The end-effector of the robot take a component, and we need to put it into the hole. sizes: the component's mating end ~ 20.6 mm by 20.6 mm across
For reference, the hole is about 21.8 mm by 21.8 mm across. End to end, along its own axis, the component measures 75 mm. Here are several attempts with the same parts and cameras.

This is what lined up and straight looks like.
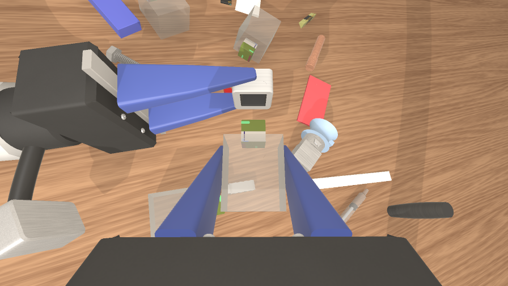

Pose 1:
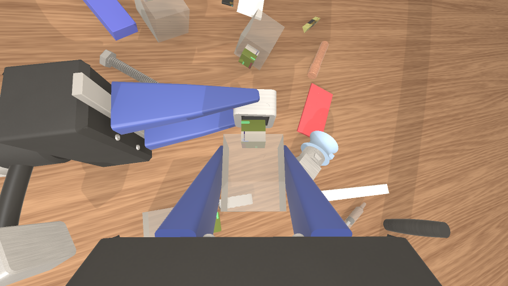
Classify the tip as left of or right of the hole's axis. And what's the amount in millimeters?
1.4 mm left
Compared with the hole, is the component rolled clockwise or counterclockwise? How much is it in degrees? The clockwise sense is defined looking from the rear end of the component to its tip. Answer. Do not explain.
2 degrees counterclockwise
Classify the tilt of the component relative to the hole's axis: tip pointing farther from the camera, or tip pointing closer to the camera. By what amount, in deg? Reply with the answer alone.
2 degrees farther
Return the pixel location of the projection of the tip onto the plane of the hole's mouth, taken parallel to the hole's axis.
(253, 122)
